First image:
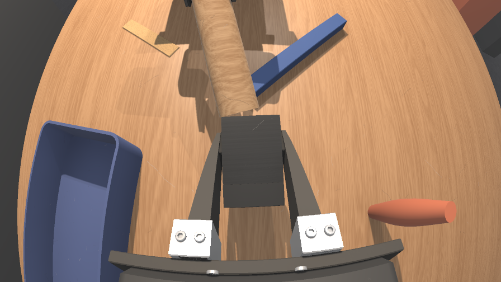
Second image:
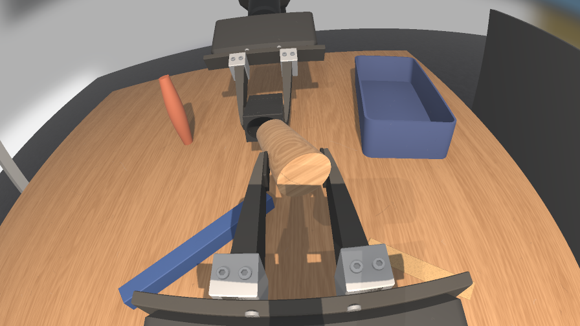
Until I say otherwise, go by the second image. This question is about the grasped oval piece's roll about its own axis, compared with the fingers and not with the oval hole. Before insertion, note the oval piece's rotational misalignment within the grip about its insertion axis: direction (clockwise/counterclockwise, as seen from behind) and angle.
Counterclockwise, 23.4°

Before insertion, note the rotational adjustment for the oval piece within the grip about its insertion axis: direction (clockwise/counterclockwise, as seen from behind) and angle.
Clockwise, 23.4°

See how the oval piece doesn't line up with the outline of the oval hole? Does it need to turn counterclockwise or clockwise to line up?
clockwise

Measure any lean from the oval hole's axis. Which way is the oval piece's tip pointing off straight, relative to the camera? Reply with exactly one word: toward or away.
away

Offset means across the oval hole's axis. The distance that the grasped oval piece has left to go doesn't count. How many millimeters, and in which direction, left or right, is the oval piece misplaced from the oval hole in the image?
6.7 mm, right

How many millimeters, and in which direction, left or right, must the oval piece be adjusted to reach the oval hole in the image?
6.7 mm, left

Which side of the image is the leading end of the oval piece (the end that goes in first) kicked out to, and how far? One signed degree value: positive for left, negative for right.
8.2°
